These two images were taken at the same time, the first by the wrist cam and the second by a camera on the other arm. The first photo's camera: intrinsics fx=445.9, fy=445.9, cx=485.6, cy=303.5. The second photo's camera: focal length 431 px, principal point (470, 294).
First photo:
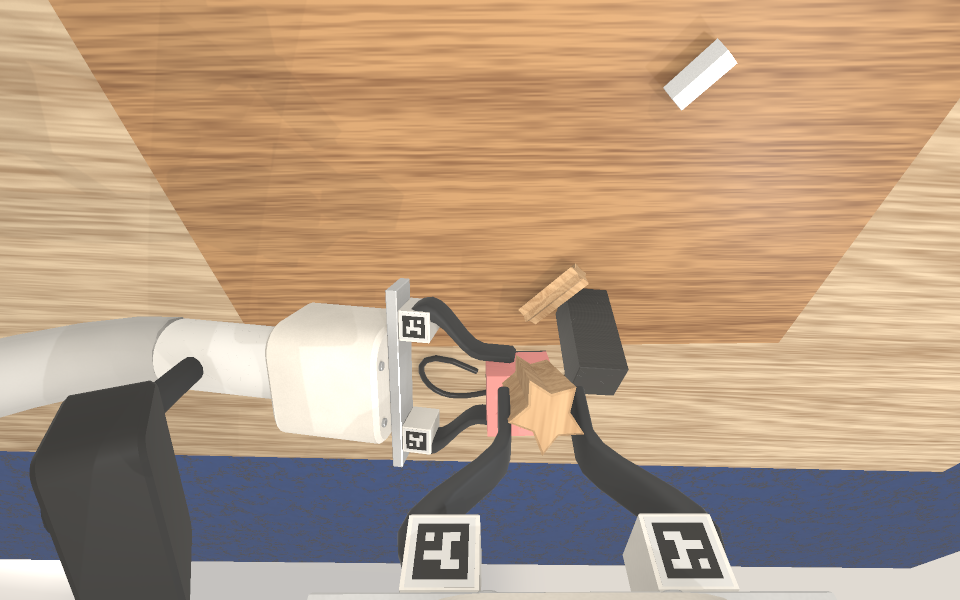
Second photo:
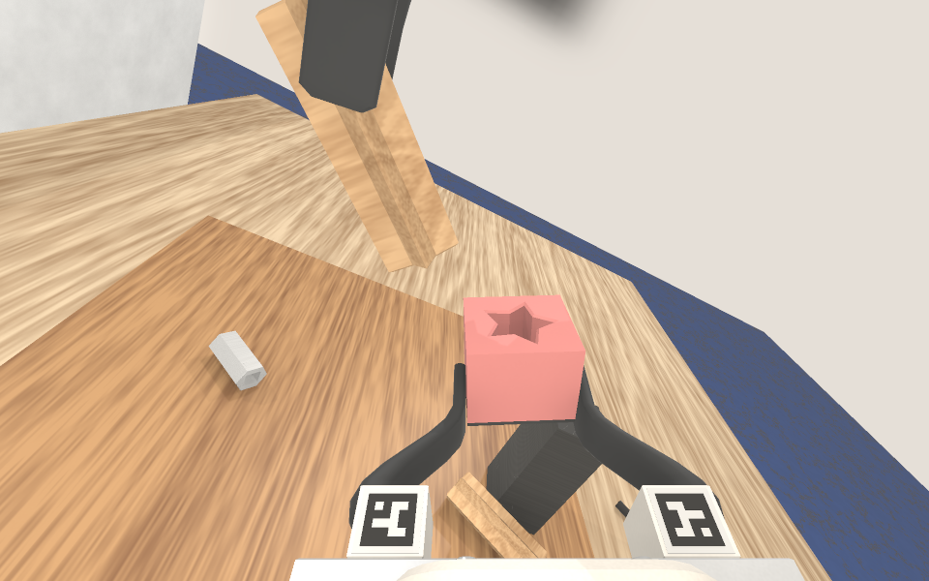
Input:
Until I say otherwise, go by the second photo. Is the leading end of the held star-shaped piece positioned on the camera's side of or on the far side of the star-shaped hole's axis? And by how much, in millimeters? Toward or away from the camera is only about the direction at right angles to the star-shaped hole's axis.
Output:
camera's side, 0.7 mm
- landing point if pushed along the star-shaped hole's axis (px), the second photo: (427, 323)
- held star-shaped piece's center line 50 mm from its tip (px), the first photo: (541, 403)
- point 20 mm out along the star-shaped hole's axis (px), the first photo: (524, 429)
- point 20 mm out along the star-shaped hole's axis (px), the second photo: (521, 266)
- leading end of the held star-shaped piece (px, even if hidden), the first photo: (528, 378)
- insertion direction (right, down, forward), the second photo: [0.01, 0.87, 0.49]
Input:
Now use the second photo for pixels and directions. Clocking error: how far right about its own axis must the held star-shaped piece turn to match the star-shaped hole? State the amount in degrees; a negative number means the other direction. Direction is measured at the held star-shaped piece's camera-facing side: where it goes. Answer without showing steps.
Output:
9.2
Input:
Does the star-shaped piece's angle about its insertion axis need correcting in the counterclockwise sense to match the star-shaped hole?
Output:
Yes.
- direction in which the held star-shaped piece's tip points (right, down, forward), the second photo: [0.34, 0.80, 0.50]
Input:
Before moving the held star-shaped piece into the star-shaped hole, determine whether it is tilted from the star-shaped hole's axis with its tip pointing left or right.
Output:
right
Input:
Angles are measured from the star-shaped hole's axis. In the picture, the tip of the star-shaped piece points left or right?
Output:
right
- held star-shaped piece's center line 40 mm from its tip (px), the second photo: (361, 121)
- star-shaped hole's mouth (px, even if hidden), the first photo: (520, 406)
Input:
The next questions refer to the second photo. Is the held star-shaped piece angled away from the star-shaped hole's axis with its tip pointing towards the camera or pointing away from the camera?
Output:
away
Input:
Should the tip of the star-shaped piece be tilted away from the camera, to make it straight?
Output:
No
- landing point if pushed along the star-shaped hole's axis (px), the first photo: (522, 354)
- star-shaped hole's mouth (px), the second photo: (518, 321)
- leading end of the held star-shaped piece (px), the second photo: (423, 254)
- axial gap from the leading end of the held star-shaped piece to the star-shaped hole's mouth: 24.3 mm
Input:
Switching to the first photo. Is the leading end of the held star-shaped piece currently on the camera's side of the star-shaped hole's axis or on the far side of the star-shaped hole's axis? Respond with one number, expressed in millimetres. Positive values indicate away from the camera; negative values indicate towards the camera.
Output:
-28.9
